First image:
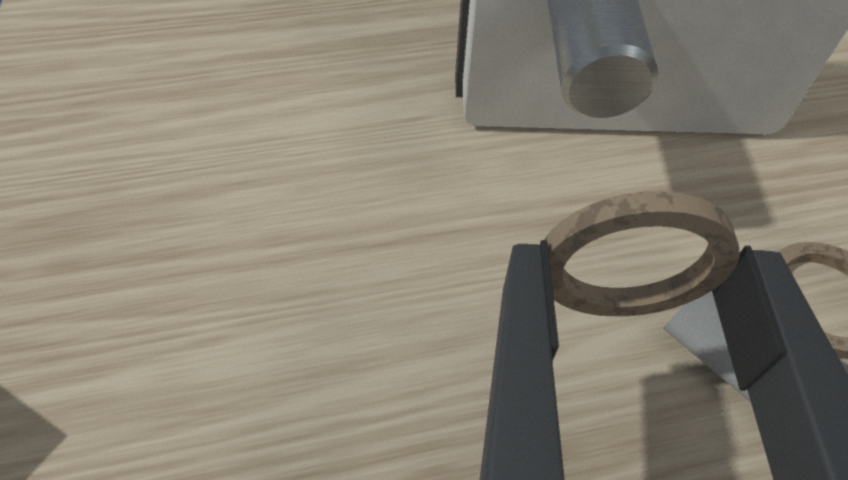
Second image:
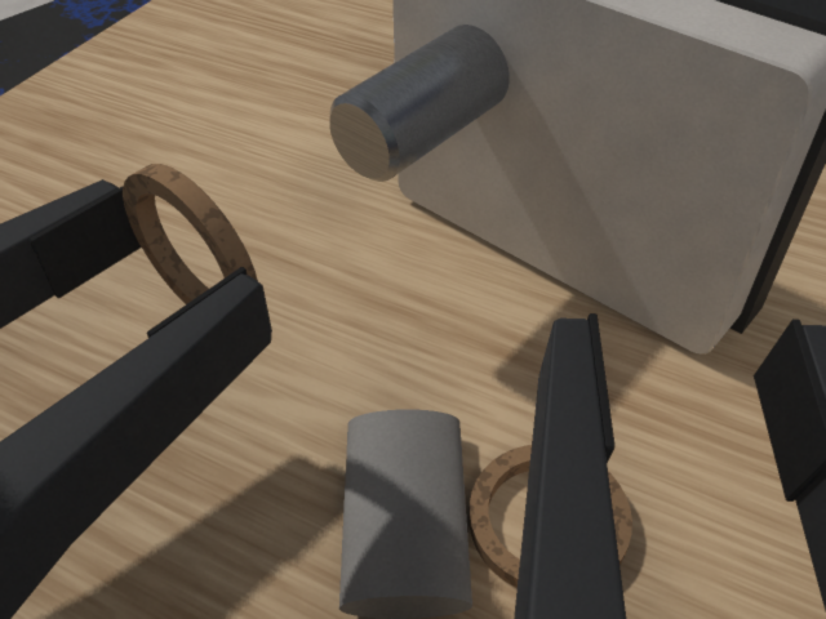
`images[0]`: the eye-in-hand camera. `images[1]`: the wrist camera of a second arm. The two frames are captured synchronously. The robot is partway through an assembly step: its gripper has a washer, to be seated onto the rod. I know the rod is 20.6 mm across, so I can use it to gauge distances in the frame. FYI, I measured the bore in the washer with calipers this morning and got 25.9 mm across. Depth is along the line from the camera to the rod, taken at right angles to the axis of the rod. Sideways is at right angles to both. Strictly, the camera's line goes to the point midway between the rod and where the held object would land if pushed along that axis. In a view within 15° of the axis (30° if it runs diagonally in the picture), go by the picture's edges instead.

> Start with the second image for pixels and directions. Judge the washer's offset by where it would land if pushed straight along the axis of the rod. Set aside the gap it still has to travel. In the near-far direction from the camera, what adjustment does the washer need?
Move it nearer the camera.
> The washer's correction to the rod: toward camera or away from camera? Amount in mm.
Toward camera, 2.2 mm.
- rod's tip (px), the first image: (610, 88)
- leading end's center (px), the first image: (632, 250)
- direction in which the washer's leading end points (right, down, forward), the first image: [0.02, -0.81, 0.58]
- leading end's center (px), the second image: (200, 243)
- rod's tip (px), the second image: (358, 142)
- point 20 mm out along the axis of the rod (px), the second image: (290, 186)
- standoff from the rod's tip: 41.9 mm
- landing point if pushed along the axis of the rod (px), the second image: (353, 144)
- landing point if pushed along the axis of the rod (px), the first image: (600, 92)
